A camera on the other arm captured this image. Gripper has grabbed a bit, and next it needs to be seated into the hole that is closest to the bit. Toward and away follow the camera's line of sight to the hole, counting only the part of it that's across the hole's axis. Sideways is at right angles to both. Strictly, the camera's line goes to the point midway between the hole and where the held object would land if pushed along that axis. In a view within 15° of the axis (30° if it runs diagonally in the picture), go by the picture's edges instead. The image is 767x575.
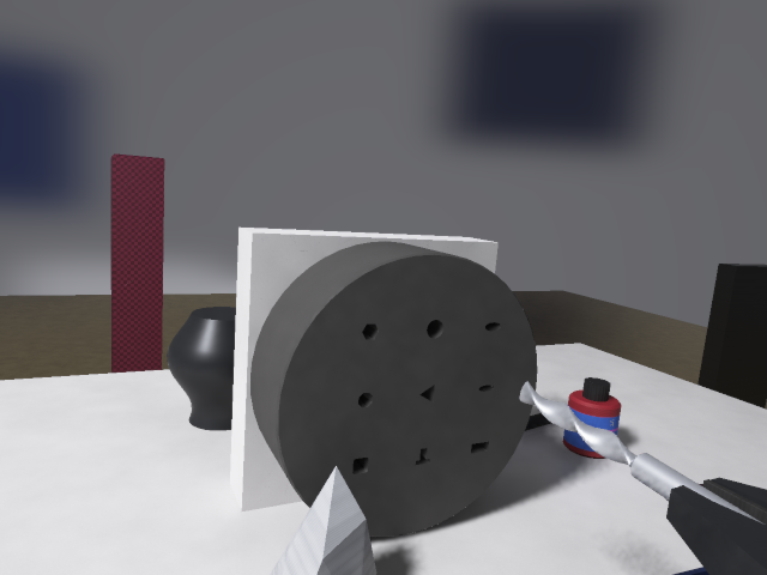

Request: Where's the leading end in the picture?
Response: (524, 391)

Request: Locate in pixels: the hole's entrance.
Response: (435, 329)

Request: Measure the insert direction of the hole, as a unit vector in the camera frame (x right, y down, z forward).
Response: [-0.43, -0.18, 0.88]

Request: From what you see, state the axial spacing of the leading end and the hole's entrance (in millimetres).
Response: 67.1 mm

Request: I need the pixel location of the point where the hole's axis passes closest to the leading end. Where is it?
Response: (526, 372)

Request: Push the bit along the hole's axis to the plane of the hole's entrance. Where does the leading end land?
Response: (434, 344)

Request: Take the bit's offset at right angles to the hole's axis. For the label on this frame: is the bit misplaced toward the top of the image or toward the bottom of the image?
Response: Bottom

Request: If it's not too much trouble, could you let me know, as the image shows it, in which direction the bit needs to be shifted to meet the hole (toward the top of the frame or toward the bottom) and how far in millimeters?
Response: Toward the top of the frame, 6.7 mm

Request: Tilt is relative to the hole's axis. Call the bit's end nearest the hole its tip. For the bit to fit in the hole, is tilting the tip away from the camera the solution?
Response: Yes

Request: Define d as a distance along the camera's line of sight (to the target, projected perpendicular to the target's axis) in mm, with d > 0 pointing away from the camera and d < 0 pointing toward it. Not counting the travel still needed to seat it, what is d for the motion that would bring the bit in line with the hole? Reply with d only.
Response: -3.2

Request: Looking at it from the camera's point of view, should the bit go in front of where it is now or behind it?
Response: front

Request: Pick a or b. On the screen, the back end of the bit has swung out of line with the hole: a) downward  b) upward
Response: a
